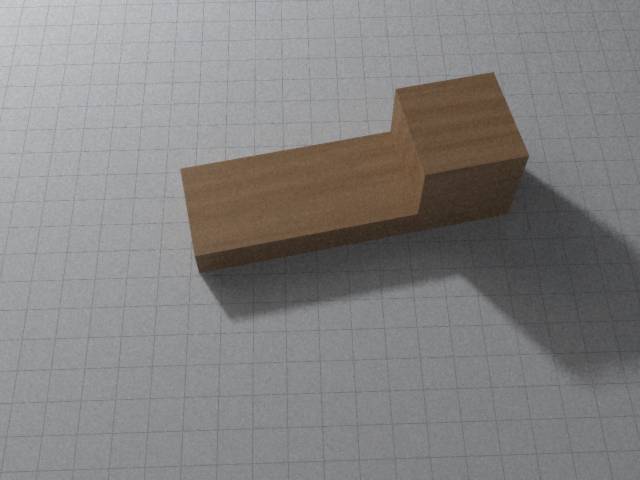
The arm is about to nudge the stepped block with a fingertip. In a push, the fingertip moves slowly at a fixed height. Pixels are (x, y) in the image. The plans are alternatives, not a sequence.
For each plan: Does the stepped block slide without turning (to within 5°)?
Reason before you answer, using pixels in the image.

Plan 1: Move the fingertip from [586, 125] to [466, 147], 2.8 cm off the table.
Center of mass: [386, 173]
Looking along the push, its line passes 0.1 cm left of the center of mass.
That leaves almost no lever to turn it.
Answer: Yes

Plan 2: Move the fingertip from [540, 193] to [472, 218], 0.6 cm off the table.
Center of mass: [386, 173]
Looking along the push, its line passes 3.2 cm left of the center of mass.
Pushing on the left turns it clockwise.
Answer: No

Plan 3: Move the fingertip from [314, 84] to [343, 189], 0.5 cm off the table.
Center of mass: [386, 173]
Looking along the push, its line passes 1.9 cm right of the center of mass.
Pushing on the right turns it counterclockwise.
Answer: No
